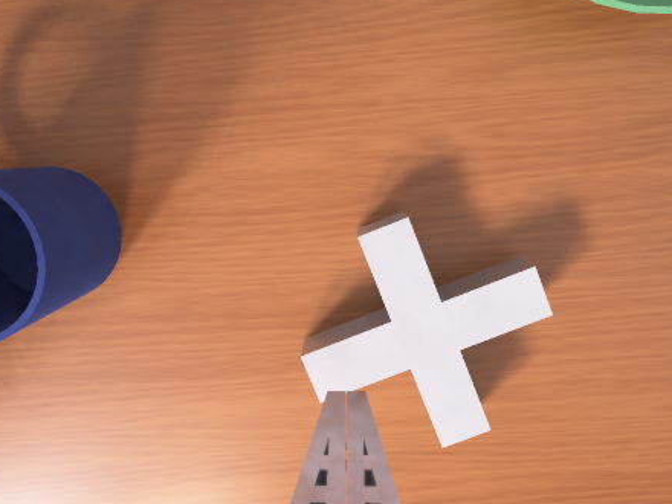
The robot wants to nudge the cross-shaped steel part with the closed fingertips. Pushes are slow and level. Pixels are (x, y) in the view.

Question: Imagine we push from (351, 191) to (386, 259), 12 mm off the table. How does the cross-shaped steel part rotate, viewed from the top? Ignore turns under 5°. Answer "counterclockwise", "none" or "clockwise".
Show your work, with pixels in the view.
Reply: In the view, it goes mostly down.
The center of mass is at (422, 327).
The push's line passes through the center of mass.
Pushing down, through the center of mass, slides it with almost no turn.
Answer: none
